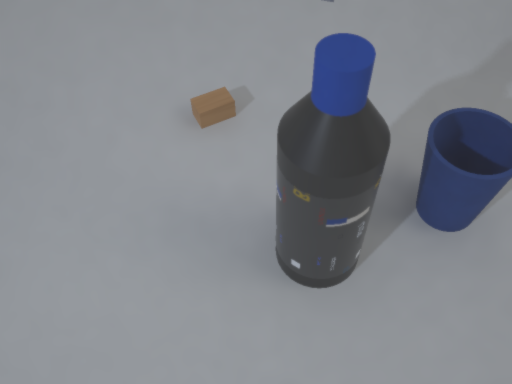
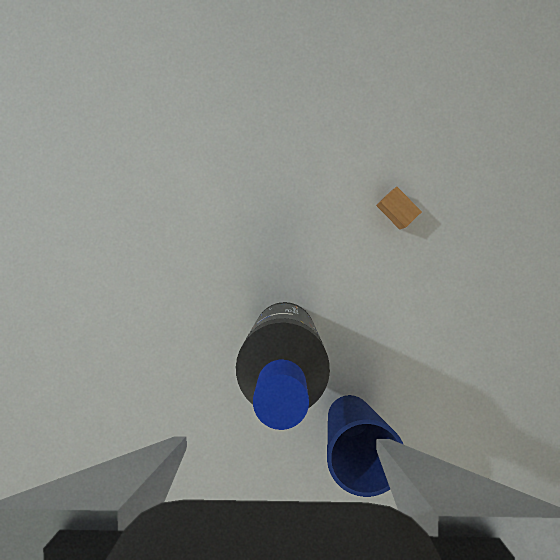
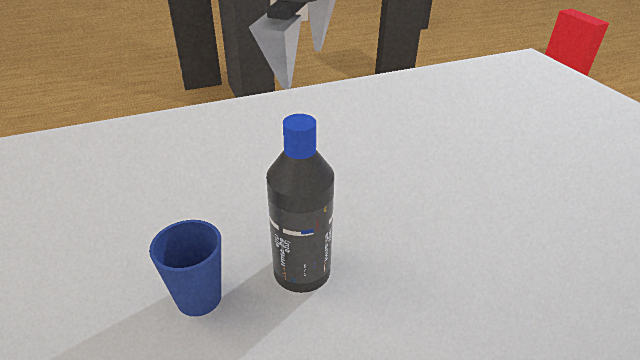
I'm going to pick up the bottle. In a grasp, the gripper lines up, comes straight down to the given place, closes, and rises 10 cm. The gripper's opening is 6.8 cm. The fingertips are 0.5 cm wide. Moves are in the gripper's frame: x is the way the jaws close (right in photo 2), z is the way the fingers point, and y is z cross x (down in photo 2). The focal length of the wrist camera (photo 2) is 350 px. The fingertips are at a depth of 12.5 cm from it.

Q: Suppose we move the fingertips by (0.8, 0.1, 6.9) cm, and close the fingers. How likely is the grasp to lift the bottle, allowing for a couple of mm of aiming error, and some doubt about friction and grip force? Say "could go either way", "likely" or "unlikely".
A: likely
